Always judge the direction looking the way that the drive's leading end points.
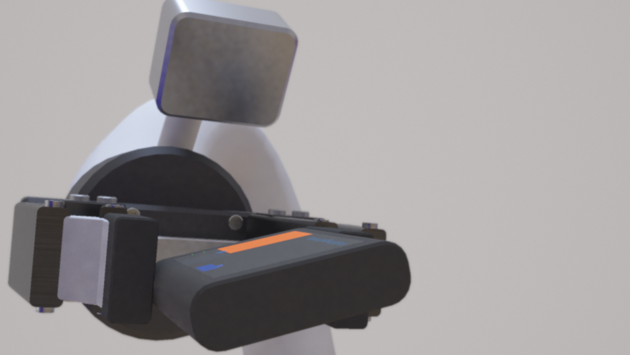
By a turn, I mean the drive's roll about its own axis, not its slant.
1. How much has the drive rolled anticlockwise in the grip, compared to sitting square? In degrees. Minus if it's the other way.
-15.8
